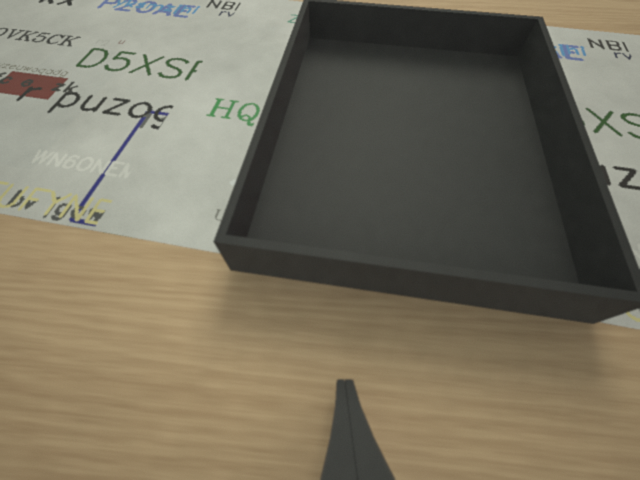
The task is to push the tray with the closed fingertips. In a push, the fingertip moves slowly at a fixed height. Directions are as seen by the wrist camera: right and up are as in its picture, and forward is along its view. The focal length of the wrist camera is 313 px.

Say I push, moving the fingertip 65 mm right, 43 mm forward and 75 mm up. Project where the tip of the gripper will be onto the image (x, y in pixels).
(461, 207)

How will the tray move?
It slides, and turns counterclockwise by about 15° (seen from above).

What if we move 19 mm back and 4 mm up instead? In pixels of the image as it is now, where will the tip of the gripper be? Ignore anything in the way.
(348, 402)
